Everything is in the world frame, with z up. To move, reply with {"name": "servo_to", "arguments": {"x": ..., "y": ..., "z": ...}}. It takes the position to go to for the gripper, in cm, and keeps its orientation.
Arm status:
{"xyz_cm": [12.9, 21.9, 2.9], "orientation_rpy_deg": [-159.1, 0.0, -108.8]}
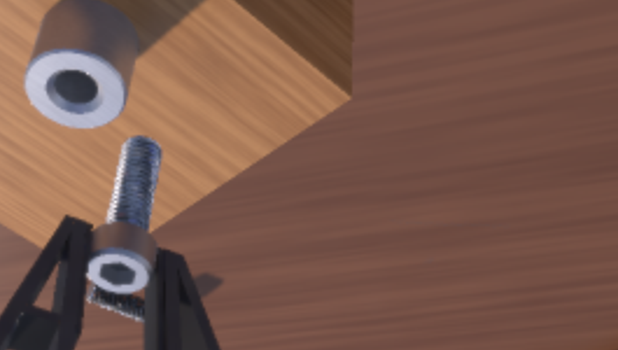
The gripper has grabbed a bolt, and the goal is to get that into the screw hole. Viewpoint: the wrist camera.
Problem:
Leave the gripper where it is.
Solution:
{"name": "servo_to", "arguments": {"x": 12.9, "y": 21.9, "z": 2.9}}
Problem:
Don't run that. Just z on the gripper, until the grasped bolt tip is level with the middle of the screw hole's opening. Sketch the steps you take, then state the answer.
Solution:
Now at [12.9, 21.9, 2.9]
Move by [0.0, 0.0, -0.3]
x: 12.9 + 0.0 = 12.9
y: 21.9 + 0.0 = 21.9
z: 2.9 - 0.3 = 2.6
=> {"name": "servo_to", "arguments": {"x": 12.9, "y": 21.9, "z": 2.6}}
